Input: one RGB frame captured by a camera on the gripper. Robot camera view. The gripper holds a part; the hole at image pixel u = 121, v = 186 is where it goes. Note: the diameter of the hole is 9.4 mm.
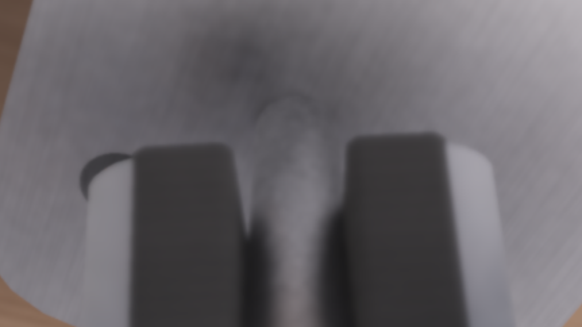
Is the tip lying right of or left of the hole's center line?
Right

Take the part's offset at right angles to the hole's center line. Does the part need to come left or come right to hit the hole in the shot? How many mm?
Left, 17.8 mm

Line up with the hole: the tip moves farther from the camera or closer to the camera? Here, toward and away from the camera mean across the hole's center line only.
Farther

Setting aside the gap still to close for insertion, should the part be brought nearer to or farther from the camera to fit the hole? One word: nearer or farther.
farther

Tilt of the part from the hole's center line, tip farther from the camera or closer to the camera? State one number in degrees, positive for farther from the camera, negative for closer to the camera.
3.7

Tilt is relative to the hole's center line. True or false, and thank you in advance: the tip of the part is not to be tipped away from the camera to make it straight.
True

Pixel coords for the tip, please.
[296, 132]

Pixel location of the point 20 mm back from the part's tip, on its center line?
[297, 246]

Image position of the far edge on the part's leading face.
[288, 166]

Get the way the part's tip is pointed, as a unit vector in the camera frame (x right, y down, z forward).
[-0.01, -0.56, 0.83]

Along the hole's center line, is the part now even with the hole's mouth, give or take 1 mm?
Yes

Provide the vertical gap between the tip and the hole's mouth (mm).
0.4

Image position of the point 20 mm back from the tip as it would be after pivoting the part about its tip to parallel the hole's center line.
[290, 257]

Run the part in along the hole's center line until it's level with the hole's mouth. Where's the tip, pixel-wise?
[297, 129]

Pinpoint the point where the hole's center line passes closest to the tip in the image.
[120, 188]
